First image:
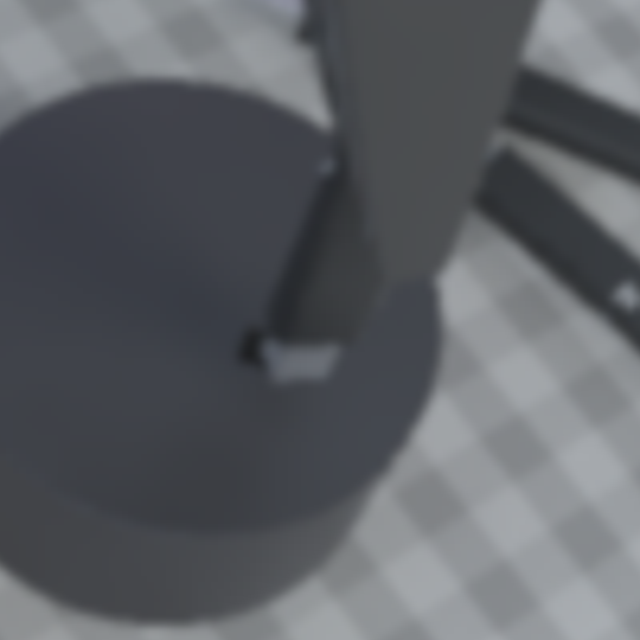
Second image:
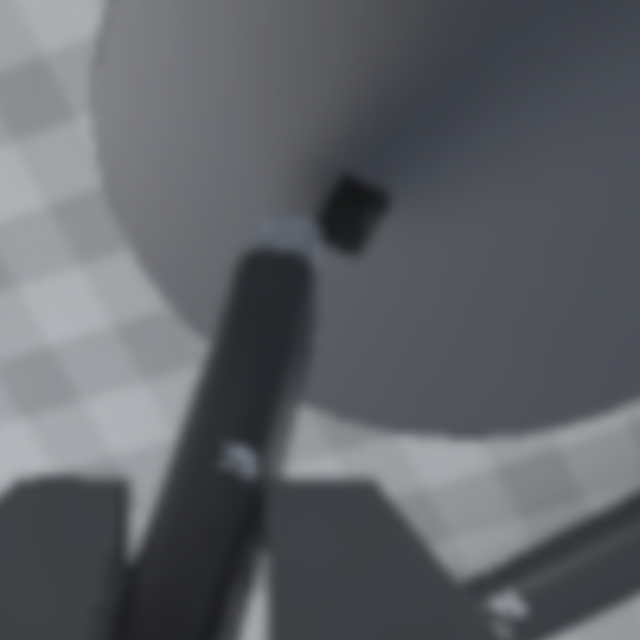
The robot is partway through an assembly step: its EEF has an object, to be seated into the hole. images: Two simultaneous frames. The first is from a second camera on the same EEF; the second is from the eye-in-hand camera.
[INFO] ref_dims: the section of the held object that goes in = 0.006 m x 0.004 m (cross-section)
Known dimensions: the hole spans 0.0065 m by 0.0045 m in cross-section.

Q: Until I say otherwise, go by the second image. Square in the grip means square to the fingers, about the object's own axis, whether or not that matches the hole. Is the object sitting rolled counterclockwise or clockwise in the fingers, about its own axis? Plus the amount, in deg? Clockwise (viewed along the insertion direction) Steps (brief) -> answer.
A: Across its tip, its midline runs from [264, 249] to [317, 252]
Square in the fingers, that would run from [264, 249] to [317, 252]
So it's rolled about 0°
So: 0°
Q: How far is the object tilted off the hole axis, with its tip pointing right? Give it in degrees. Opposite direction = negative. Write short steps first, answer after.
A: Tip at [291, 251]
30 mm back along its center line: [225, 479]
If it were straight, that would be at [225, 479]
The difference has a component of 0.0 px left
At about 16.32 px/mm, that's 0.0 / 16.32 = 0.0 mm
Its back end leans asin(0.0 / 30) = 0° that way
So: 0
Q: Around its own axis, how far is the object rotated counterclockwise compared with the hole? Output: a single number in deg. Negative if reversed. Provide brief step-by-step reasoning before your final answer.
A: Across its tip, its midline runs from [264, 249] to [317, 252]
Matched to the hole, that would run from [267, 239] to [315, 262]
So it's rolled about 24° counterclockwise
So: 24
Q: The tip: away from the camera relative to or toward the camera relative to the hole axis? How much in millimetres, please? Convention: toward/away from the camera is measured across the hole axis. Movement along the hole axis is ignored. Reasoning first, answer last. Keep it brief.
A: The second image: tip at [291, 251], hole at [349, 215]
The first image: tip at [295, 362], hole at [271, 351]
Let g be the gap along the axis, d the offset away from the second image's camera, and s the offset to the right in the second image
s ≈ -3.6 mm
In the second image it looks 3.6 mm out along the axis: 0.47 g + 0.88 d + 0.02 s = 3.6
In the first image it looks 2.7 mm across the axis (right is positive): 0.94 d - 0.34 s = 2.7
Solving: g = 4.9 mm, d = 1.6 mm
So: away, 1.6 mm
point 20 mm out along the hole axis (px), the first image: [314, 254]
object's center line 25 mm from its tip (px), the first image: [355, 235]
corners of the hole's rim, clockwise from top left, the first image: [247, 324], [305, 343], [295, 378], [237, 359]
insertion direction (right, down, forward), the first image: [-0.26, 0.45, 0.85]
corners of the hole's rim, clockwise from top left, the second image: [342, 170], [394, 195], [357, 259], [306, 235]
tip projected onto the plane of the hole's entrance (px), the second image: [299, 221]
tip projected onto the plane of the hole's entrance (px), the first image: [285, 383]
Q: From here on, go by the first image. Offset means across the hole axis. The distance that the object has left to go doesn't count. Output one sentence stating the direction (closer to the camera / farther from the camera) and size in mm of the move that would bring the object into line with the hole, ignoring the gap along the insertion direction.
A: Move it 2.9 mm farther from the camera.
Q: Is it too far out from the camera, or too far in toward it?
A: Too far in toward the camera, 2.9 mm.
